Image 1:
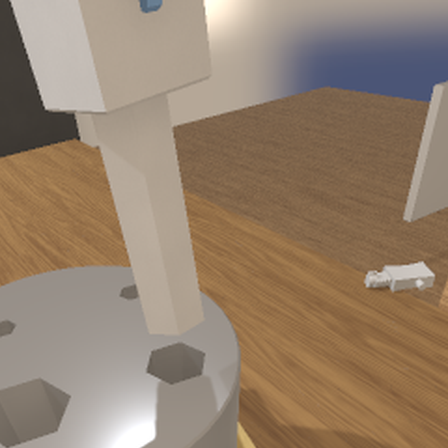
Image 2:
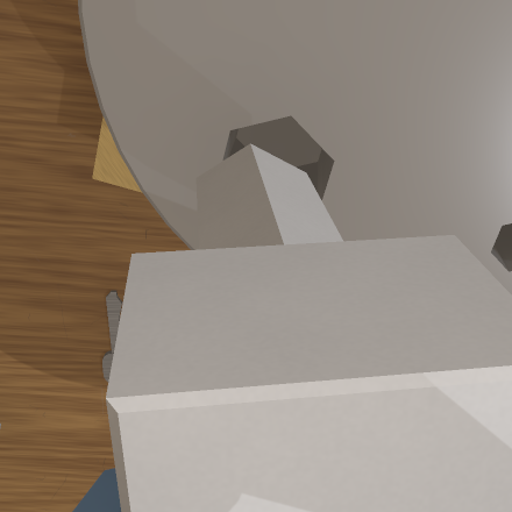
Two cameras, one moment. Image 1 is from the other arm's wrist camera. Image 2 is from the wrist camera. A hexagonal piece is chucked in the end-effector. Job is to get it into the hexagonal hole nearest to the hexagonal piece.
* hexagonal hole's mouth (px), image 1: (176, 362)
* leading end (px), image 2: (253, 206)
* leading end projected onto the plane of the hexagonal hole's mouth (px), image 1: (178, 366)
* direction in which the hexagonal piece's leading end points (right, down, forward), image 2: [-0.15, -0.41, 0.90]
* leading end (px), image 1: (174, 319)
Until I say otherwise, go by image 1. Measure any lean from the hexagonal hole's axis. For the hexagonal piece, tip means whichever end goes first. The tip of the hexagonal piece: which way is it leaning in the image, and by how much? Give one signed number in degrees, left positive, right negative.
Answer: -6°
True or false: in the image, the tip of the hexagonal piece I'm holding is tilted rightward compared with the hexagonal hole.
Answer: True
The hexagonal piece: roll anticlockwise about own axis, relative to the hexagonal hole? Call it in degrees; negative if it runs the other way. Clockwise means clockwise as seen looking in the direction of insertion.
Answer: 17
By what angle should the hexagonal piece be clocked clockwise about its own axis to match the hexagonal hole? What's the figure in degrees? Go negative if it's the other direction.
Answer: 17
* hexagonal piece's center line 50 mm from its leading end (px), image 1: (150, 209)
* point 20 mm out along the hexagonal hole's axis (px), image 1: (173, 331)
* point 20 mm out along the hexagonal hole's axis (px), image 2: (270, 197)
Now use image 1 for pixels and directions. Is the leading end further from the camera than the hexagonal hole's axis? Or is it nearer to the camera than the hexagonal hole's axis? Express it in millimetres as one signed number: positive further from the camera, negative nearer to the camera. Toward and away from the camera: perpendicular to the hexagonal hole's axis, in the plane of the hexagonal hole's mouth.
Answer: -3.5
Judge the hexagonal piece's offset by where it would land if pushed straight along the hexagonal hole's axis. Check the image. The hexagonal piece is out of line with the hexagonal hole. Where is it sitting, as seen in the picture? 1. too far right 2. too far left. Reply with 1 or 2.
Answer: 1
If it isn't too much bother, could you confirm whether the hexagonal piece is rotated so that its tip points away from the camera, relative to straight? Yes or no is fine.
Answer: No
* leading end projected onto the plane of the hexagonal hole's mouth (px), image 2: (261, 171)
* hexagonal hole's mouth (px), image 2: (274, 175)
